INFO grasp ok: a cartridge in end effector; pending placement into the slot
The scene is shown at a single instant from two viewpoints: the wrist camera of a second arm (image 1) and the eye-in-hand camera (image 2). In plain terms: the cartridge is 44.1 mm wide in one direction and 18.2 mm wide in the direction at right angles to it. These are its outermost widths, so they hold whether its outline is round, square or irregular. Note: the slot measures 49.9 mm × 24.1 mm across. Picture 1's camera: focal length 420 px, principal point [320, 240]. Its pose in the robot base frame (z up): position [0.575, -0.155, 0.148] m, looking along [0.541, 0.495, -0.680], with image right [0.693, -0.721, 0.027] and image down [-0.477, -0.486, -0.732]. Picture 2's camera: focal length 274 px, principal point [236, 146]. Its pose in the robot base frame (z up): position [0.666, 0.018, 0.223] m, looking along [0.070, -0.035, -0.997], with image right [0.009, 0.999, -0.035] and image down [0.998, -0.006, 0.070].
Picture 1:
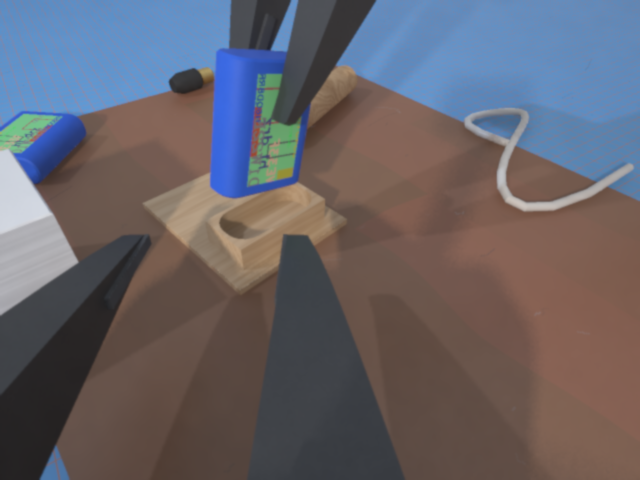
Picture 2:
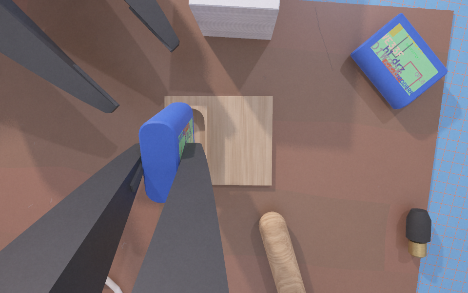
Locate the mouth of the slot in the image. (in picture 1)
[267, 209]

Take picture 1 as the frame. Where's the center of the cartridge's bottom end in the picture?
[256, 183]

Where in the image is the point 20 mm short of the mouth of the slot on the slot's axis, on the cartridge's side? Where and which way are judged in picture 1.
[264, 175]

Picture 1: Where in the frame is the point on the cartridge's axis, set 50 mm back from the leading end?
[269, 68]

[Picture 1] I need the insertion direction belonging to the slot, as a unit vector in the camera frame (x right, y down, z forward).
[-0.03, 0.73, 0.68]

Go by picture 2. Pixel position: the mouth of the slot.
[188, 141]

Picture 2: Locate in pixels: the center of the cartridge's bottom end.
[181, 134]

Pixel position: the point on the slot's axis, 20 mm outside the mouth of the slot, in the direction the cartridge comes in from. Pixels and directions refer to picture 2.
[182, 143]

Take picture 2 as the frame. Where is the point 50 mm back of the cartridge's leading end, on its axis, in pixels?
[162, 161]

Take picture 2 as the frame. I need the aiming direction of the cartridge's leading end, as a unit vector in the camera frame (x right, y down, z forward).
[0.00, -0.32, 0.95]

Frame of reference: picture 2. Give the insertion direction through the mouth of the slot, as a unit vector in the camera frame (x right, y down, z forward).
[0.03, -0.07, 1.00]

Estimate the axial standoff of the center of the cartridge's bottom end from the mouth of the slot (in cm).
1.9 cm

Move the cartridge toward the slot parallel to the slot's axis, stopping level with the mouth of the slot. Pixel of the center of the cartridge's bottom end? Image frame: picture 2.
[187, 133]

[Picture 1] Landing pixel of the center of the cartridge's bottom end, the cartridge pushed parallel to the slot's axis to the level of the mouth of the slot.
[259, 216]

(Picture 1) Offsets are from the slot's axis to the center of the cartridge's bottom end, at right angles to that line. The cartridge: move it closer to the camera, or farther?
Farther

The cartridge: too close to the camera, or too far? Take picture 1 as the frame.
Too close

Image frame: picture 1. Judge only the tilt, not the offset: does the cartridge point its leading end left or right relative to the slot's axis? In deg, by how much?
Left, 10 deg

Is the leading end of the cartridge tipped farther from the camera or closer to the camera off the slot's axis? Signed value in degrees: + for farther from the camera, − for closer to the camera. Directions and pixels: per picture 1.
-10

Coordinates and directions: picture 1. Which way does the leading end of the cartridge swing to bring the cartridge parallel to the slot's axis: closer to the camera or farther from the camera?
Farther

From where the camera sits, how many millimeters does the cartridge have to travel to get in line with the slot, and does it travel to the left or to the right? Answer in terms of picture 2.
1 mm, to the right

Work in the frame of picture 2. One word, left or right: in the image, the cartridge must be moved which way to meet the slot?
right

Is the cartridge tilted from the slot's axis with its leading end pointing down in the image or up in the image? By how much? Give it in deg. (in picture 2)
Up, 15 deg

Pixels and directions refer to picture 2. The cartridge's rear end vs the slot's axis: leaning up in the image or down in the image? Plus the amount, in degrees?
Down, 15 deg
